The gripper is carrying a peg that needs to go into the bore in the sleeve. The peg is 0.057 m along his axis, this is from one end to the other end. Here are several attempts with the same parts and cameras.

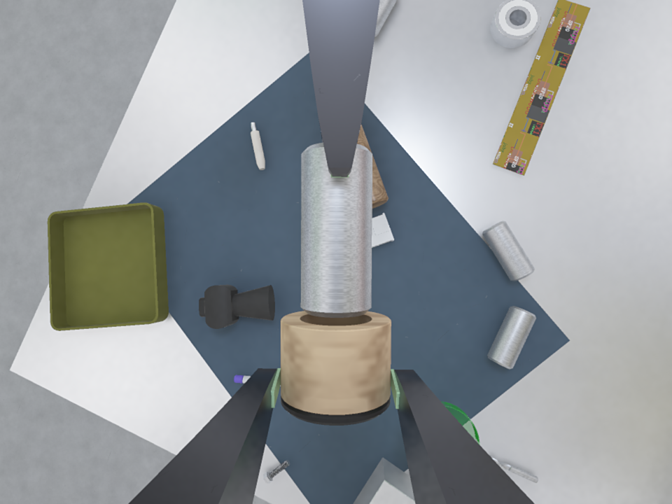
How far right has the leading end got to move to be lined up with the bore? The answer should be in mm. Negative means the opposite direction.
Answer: 0.0

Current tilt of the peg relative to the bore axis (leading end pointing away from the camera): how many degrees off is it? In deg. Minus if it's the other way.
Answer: 0
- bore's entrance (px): (335, 318)
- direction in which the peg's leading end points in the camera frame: [-0.01, 1.00, 0.02]

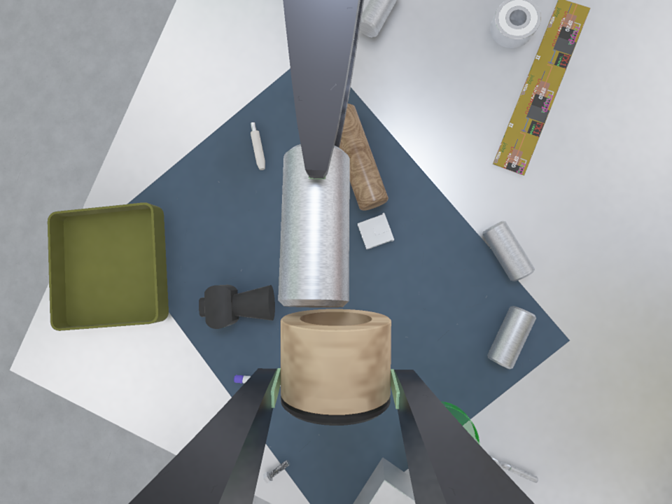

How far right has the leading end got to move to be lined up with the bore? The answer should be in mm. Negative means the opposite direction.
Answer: 8.0

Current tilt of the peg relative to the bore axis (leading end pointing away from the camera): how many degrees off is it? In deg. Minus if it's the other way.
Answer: -11
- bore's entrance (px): (335, 318)
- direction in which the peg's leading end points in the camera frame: [-0.01, 0.98, -0.17]

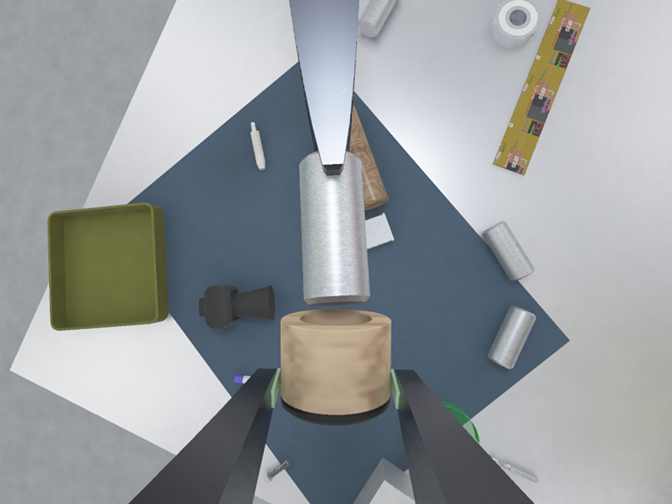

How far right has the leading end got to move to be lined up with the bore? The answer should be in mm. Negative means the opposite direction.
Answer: -0.5

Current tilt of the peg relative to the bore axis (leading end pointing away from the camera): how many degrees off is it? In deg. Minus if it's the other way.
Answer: -12
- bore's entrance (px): (335, 318)
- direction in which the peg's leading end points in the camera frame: [0.05, 0.98, -0.19]

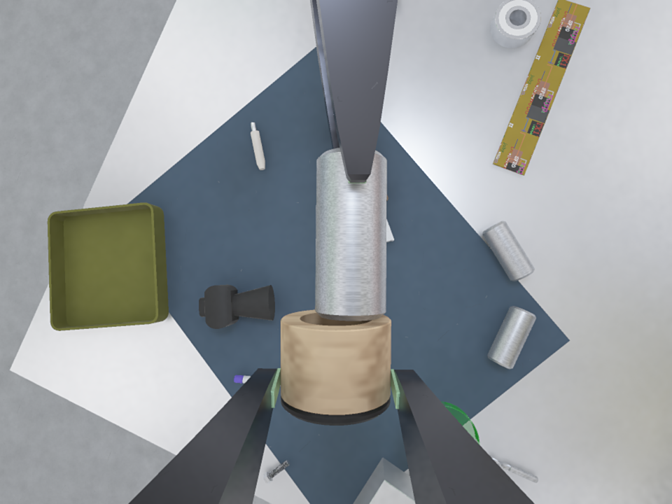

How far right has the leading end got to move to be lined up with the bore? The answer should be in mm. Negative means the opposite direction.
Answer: -5.1

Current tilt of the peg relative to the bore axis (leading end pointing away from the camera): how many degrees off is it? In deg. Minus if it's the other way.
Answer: -3
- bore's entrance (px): (335, 318)
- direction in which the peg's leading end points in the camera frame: [-0.01, 1.00, -0.03]

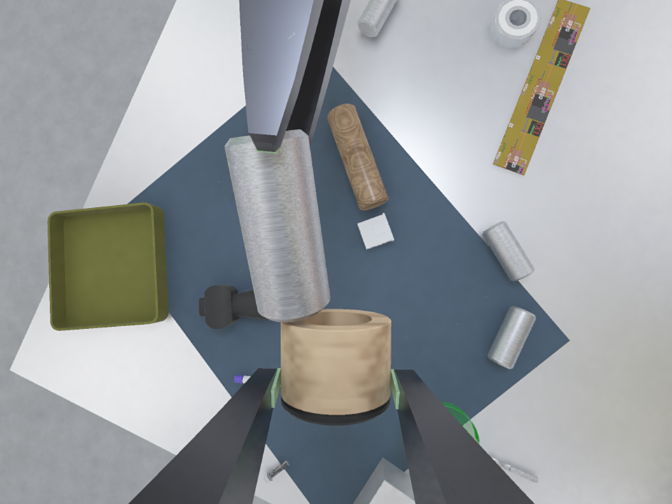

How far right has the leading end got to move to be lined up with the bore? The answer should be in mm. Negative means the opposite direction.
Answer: 14.3

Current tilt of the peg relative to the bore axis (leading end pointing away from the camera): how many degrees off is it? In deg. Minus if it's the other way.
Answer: 16
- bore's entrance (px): (335, 318)
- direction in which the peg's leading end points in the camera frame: [0.12, 0.95, 0.30]

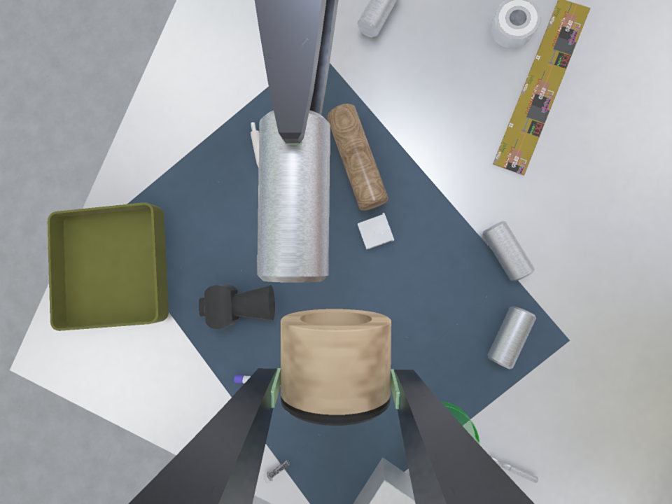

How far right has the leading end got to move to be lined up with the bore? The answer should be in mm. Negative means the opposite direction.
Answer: 15.2

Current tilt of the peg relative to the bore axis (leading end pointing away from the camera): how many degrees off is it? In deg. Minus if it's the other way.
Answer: -2
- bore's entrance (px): (335, 318)
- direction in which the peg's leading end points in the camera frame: [-0.01, 1.00, -0.02]

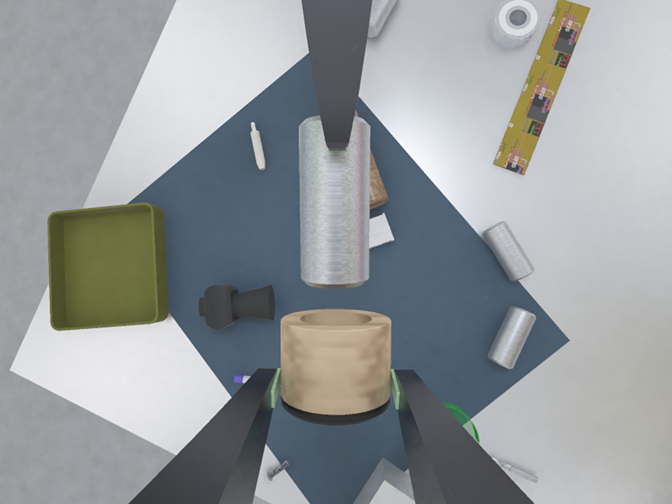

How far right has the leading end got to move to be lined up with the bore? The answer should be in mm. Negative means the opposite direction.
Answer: 0.4

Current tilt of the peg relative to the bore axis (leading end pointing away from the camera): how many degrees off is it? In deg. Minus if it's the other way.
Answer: 6
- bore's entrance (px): (335, 318)
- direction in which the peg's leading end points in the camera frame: [0.00, 0.99, 0.12]

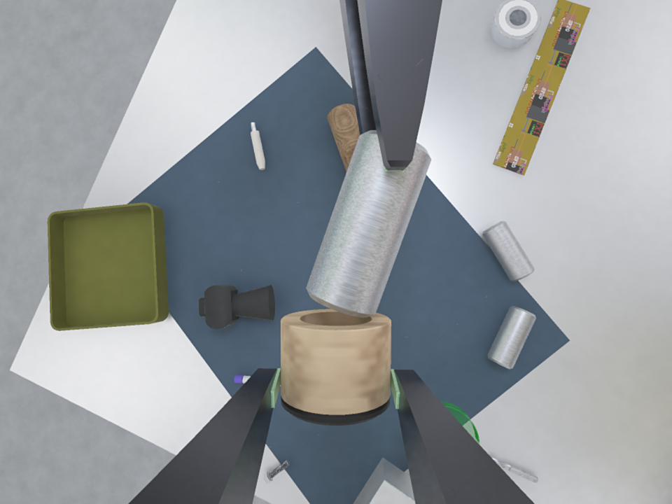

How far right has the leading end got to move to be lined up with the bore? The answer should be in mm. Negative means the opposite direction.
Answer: -1.0

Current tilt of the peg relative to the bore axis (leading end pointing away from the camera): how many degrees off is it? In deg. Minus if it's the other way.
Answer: 3
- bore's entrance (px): (335, 318)
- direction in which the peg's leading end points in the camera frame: [-0.33, 0.94, 0.07]
